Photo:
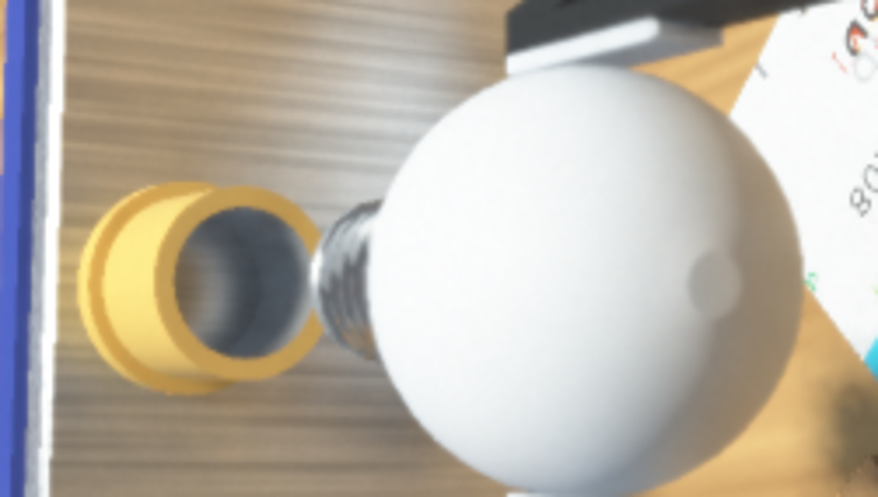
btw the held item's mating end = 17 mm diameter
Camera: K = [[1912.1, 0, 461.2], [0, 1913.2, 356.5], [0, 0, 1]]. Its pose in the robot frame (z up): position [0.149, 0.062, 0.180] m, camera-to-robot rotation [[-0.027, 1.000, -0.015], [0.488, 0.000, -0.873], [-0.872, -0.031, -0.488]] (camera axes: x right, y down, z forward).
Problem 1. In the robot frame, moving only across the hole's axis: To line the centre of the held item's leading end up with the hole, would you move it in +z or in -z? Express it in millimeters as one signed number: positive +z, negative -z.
-1

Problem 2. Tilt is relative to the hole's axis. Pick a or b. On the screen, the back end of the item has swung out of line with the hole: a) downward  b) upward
a

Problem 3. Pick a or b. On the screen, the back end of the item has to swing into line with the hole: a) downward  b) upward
b

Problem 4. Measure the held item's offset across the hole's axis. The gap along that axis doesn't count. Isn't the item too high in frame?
No

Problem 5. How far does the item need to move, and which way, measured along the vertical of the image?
1 mm toward the top

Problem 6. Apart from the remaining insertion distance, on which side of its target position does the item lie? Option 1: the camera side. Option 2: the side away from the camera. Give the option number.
1

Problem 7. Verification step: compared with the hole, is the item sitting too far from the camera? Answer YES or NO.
NO

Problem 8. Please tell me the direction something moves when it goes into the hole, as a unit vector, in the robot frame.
[0.00, -1.00, 0.00]

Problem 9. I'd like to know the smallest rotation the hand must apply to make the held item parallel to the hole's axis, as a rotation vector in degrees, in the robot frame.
[0, 0, 2]

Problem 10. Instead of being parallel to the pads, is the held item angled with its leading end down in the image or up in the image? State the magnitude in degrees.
2 degrees up
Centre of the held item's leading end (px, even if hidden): [380, 281]
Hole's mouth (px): [246, 283]
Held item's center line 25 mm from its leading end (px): [504, 282]
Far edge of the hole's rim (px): [315, 277]
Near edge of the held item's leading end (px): [312, 286]
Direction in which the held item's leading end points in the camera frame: [-0.49, -0.04, 0.87]
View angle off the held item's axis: 27 degrees
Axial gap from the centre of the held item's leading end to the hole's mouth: 37 mm
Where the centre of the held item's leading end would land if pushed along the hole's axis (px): [240, 291]
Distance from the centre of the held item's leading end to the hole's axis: 1 mm
